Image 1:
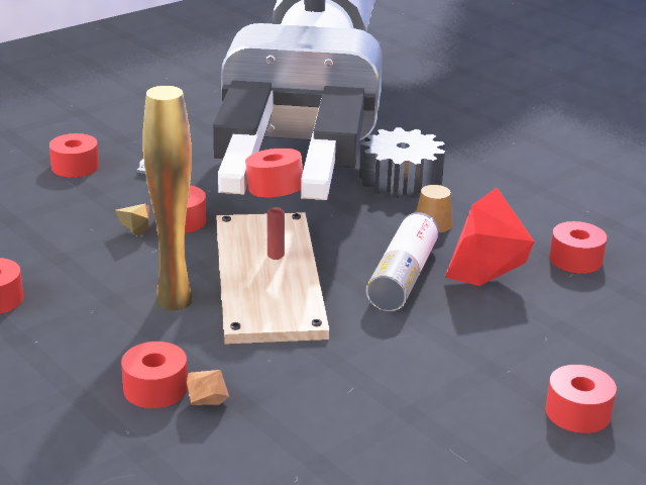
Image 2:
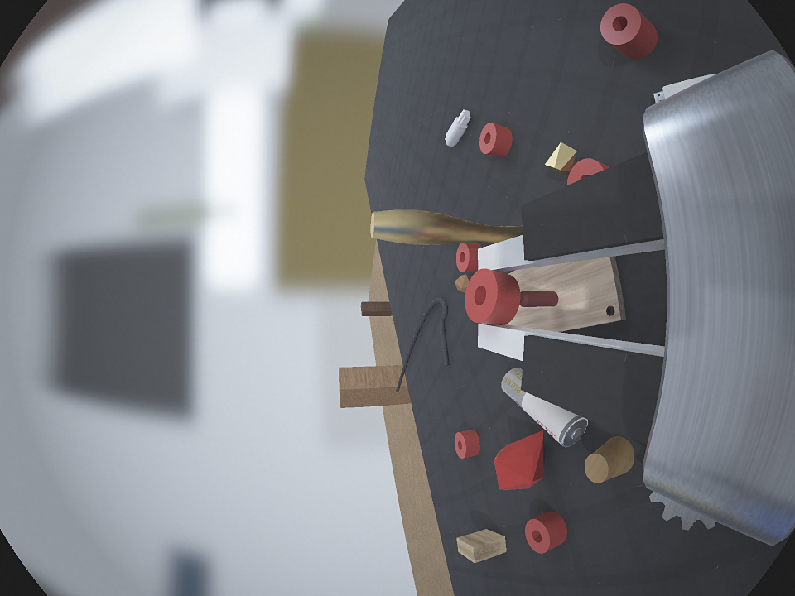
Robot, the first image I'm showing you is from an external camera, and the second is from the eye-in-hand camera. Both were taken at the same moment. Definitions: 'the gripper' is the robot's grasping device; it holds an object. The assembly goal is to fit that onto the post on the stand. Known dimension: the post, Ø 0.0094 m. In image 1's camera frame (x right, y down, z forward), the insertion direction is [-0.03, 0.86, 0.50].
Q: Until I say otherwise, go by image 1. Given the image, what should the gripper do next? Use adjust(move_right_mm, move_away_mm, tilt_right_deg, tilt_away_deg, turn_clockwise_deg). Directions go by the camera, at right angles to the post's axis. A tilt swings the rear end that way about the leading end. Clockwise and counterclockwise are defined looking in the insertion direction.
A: adjust(-0.4, -0.4, 7, -7, 0)
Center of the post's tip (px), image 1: (275, 210)
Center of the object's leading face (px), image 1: (276, 187)
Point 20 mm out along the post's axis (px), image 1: (276, 175)
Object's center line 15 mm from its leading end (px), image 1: (273, 159)
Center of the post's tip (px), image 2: (521, 299)
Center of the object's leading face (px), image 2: (503, 299)
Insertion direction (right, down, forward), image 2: [0.97, 0.00, 0.23]
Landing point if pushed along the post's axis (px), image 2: (521, 299)
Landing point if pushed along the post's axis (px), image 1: (276, 209)
